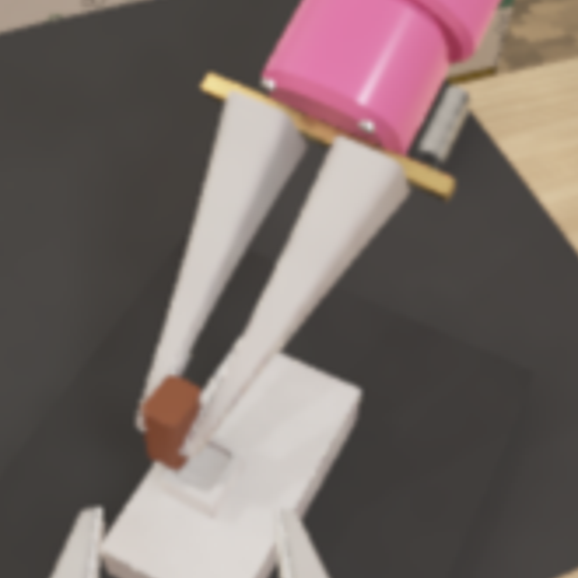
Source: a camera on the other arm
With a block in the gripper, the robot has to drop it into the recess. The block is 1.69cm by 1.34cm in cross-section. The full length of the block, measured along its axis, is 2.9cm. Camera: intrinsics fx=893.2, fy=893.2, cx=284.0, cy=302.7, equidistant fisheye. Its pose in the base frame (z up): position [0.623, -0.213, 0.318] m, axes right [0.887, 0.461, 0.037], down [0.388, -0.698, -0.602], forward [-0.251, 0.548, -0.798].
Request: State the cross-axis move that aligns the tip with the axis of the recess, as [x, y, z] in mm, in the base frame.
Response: [10.2, 0.5, 0.0]
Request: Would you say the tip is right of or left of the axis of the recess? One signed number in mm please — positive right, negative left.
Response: -8.5
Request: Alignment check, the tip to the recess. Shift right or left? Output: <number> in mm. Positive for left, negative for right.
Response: -8.5
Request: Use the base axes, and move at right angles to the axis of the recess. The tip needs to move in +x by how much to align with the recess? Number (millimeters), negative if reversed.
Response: 10.2
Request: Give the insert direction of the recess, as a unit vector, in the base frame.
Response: [0.00, 0.00, -1.00]
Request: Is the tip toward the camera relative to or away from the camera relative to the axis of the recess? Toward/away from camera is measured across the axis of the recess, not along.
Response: away
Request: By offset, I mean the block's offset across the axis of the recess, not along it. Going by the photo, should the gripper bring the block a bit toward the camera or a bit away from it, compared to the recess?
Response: A bit toward the camera, 5.7 mm.
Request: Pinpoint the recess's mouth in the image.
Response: (203, 464)
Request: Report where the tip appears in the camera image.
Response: (176, 446)
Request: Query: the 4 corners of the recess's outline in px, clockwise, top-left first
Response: (198, 435), (235, 453), (209, 495), (171, 476)
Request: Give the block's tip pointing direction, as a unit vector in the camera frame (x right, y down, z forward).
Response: [-0.05, 0.64, 0.77]
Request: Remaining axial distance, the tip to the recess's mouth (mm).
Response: Unclear at this size: about 0 to 15 mm. A closer look would help.
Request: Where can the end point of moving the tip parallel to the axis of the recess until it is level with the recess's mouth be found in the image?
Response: (176, 452)
